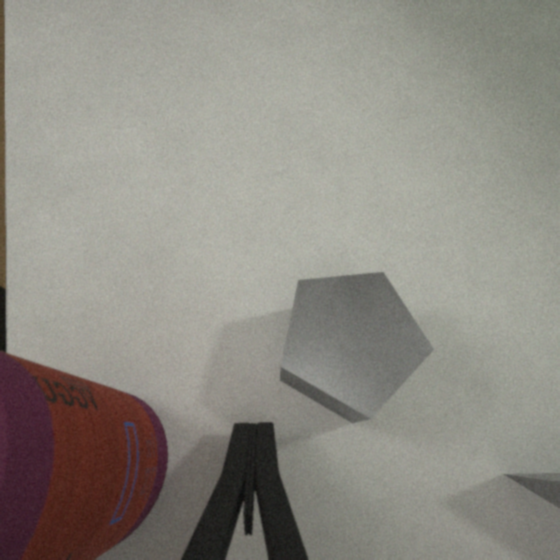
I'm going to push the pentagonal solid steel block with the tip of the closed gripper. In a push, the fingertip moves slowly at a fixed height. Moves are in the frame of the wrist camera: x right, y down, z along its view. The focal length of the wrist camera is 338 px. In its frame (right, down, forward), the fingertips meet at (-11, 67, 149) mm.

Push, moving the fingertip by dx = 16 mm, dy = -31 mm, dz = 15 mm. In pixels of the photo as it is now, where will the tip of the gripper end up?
(290, 354)

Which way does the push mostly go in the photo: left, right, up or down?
up

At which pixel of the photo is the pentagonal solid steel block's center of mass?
(345, 344)

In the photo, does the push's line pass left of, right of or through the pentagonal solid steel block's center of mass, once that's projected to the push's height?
Left of it

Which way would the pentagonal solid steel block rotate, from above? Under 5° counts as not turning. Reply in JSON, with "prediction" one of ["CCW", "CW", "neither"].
{"prediction": "CW"}

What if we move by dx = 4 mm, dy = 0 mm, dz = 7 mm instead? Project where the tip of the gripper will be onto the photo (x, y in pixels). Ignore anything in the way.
(264, 424)

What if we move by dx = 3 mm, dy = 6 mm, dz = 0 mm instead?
(261, 444)
